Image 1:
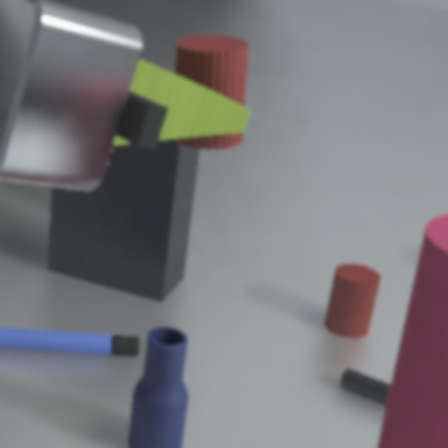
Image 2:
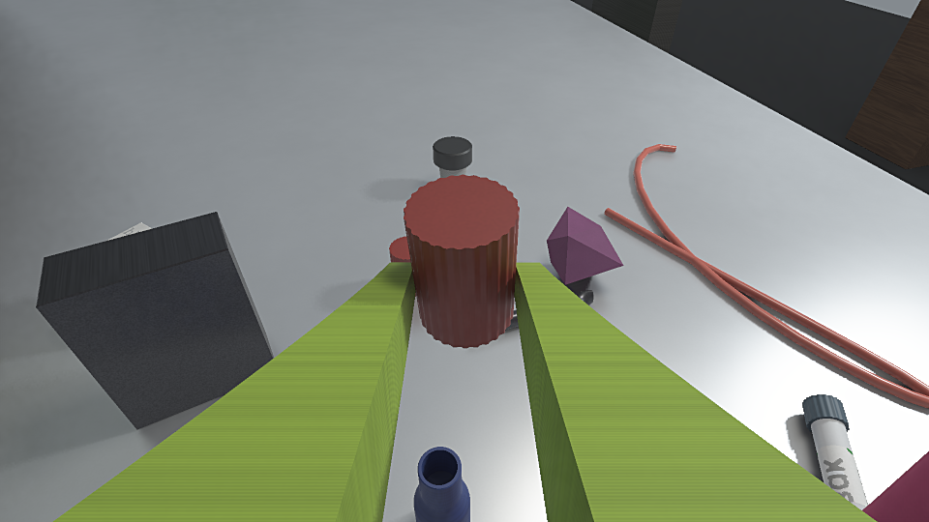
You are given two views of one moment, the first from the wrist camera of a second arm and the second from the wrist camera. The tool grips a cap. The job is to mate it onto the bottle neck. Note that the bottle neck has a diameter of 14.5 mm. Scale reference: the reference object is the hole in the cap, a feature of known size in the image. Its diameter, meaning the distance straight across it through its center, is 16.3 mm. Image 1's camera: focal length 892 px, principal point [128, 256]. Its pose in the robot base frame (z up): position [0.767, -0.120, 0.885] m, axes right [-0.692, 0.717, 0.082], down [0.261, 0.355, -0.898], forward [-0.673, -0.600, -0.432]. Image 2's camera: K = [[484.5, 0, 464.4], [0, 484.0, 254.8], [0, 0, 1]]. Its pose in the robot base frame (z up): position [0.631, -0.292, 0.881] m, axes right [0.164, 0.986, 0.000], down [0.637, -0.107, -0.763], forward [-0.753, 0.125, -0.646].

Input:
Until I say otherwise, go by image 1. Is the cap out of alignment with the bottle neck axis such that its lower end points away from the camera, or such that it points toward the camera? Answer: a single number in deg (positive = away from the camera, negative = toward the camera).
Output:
+2

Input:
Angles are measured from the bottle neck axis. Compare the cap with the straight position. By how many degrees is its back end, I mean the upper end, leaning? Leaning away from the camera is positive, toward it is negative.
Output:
-2°

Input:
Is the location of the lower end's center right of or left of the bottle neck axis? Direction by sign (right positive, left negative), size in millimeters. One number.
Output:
+5.4

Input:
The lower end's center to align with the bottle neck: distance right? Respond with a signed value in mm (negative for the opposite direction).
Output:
-5.4

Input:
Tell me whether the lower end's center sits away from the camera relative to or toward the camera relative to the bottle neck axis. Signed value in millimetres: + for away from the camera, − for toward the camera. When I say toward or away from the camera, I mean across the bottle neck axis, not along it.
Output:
-6.8

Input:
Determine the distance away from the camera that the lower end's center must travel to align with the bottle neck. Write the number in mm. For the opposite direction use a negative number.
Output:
+6.8

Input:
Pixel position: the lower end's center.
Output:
[208, 138]

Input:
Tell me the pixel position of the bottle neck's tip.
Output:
[167, 336]

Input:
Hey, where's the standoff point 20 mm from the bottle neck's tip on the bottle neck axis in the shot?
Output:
[173, 286]

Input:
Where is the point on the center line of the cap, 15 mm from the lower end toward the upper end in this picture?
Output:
[210, 90]

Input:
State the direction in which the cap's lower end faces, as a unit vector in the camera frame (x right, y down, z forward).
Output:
[0.01, 0.89, 0.45]

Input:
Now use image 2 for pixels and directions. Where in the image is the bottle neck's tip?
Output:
[439, 467]

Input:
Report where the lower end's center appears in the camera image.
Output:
[466, 308]

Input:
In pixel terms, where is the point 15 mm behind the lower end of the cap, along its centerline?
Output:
[464, 262]

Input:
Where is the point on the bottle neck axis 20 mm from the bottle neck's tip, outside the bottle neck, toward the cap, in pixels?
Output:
[437, 435]

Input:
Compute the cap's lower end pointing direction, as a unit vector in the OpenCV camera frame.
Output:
[0.04, 0.71, 0.71]

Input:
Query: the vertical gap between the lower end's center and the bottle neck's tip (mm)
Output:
75.7

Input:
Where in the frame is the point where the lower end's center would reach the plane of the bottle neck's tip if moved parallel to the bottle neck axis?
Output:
[466, 469]

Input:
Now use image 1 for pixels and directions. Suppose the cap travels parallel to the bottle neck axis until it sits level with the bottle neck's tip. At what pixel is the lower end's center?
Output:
[181, 348]
